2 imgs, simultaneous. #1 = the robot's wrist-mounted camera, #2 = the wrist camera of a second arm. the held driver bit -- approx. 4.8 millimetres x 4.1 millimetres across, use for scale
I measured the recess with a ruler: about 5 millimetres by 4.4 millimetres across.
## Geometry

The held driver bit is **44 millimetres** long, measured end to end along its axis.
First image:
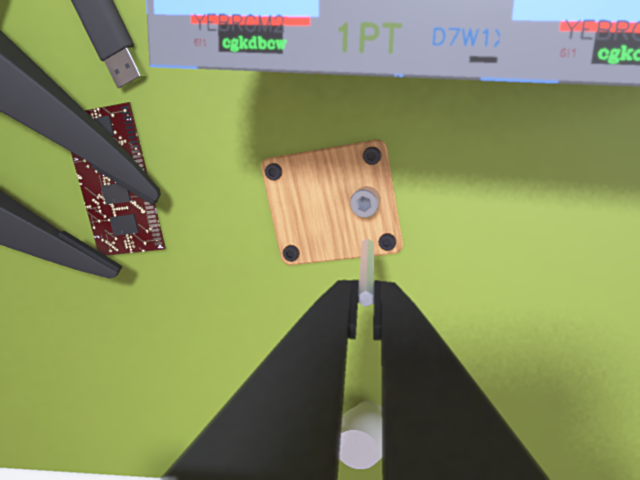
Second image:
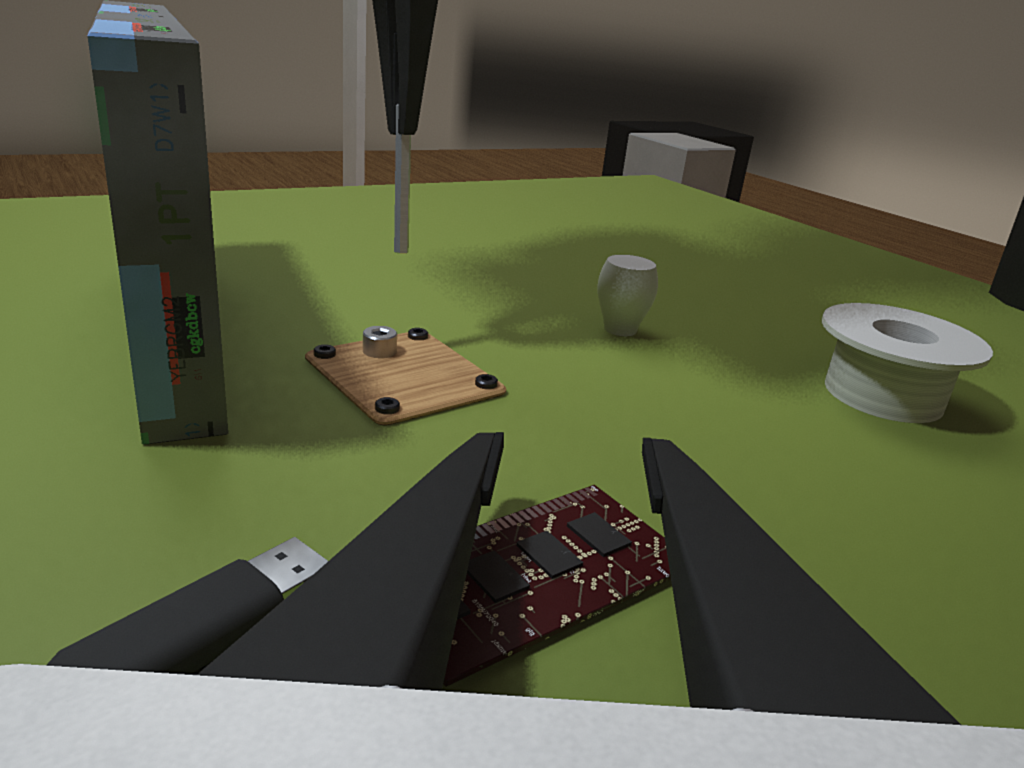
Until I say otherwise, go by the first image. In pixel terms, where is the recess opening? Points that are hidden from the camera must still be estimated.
(363, 204)
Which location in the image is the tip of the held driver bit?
(367, 244)
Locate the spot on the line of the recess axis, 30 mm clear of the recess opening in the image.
(345, 225)
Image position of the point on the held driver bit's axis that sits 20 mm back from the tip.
(366, 266)
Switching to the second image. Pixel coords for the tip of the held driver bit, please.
(401, 252)
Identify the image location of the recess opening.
(380, 331)
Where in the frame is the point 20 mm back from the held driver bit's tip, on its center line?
(402, 187)
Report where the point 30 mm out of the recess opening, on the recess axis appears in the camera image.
(382, 239)
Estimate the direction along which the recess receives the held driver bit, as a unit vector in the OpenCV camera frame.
[-0.10, 0.89, 0.44]
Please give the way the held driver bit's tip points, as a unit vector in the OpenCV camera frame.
[-0.06, 0.96, 0.27]
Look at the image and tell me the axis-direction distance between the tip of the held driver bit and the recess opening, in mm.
23.4
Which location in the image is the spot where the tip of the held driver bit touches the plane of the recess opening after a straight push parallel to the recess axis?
(399, 322)
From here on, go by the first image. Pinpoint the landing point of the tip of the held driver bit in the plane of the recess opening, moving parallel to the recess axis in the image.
(379, 226)
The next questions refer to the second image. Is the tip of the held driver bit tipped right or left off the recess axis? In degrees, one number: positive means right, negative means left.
1
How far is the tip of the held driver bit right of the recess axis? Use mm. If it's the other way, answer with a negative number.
5.9
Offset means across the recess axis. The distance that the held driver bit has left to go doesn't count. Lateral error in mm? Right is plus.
5.9 mm
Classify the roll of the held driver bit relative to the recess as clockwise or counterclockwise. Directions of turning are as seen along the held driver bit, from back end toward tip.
clockwise
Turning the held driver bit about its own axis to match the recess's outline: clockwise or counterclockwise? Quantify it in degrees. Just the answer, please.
12 deg counterclockwise
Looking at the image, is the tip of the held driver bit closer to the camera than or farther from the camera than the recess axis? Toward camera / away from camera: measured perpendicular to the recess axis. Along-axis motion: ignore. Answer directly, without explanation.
farther
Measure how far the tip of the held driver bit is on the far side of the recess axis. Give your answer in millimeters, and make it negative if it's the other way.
8.5
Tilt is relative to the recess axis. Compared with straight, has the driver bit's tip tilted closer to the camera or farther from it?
Closer to the camera.
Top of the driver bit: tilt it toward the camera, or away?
Toward
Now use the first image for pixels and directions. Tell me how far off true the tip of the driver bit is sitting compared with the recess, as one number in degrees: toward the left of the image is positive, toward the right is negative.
10°
